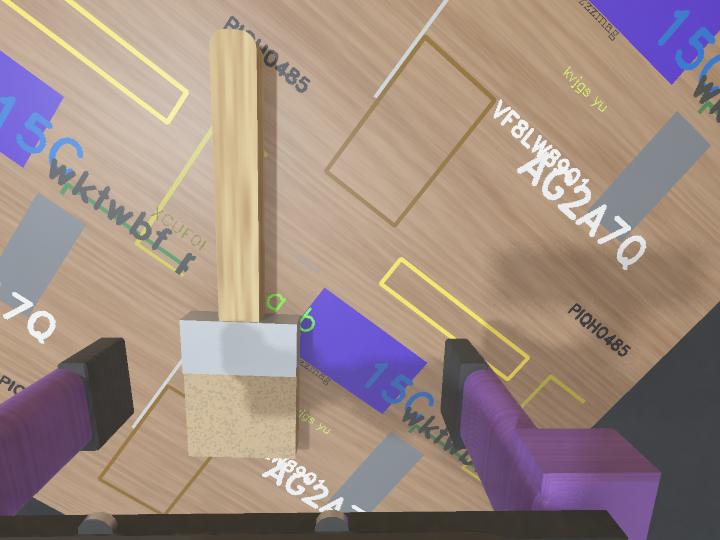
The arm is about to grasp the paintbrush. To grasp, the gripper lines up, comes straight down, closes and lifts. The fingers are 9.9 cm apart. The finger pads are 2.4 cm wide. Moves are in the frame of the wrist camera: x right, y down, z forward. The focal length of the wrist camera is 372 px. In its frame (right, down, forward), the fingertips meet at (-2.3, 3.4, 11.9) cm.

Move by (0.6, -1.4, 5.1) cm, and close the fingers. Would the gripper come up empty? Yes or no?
Yes

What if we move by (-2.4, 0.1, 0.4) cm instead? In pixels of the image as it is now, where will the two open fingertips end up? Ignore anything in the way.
(65, 374) and (368, 375)

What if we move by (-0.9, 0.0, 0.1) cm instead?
(105, 375) and (415, 375)

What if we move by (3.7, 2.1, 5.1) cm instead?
(281, 390) and (497, 390)

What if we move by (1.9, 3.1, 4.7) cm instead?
(239, 414) and (461, 414)
